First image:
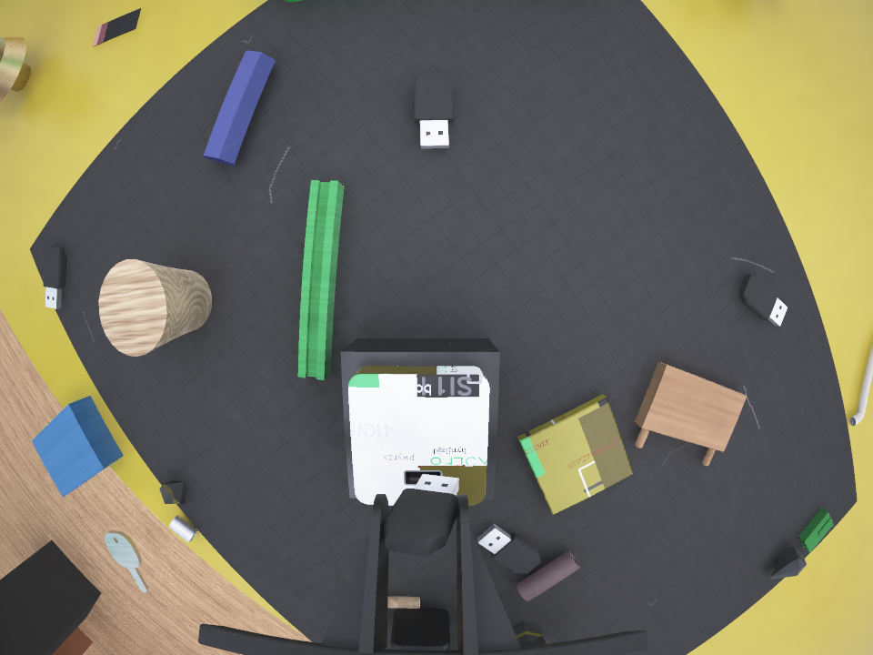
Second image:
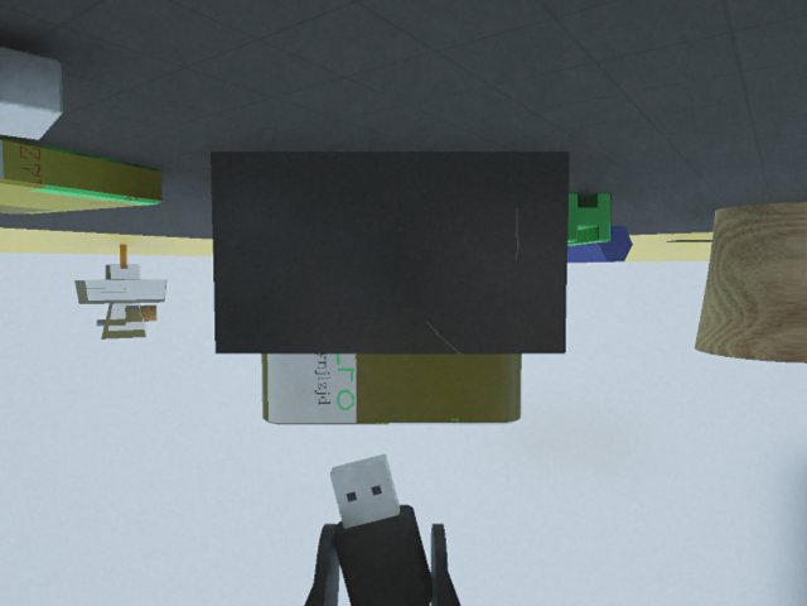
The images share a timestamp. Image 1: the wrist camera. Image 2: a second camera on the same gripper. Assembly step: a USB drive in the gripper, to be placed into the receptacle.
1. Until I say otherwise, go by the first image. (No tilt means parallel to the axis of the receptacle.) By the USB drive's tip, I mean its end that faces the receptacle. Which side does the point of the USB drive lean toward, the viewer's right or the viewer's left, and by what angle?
The viewer's right, 14°

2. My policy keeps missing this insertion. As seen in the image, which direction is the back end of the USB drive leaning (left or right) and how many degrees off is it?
Left, 14 degrees

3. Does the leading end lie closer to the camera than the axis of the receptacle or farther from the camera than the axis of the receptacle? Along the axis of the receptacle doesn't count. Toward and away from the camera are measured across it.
Closer

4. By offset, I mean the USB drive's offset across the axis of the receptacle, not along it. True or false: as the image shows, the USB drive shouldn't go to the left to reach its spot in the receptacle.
False

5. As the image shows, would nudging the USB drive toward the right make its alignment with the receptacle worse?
Yes

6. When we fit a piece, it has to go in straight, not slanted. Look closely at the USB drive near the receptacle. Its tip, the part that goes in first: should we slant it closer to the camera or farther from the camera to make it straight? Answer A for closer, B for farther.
B
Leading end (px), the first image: (440, 481)
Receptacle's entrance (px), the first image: (422, 478)
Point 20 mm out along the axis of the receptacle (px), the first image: (421, 506)
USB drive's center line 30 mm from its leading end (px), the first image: (412, 535)
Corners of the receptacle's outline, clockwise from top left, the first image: (405, 471), (440, 471), (440, 484), (405, 483)
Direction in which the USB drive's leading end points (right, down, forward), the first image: [0.25, -0.16, 0.96]
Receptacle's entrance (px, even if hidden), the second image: (386, 408)
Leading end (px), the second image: (358, 463)
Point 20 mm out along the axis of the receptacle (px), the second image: (386, 506)
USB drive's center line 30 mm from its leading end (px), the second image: (394, 600)
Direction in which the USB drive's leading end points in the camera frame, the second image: [-0.25, -0.97, -0.02]
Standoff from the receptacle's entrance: 13.1 mm
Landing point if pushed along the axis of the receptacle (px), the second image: (357, 401)
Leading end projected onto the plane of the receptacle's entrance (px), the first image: (440, 464)

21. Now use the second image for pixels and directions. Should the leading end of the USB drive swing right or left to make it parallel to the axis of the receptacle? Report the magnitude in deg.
Right, 14°

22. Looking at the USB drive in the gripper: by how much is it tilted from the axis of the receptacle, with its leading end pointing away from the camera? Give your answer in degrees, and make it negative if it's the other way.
3
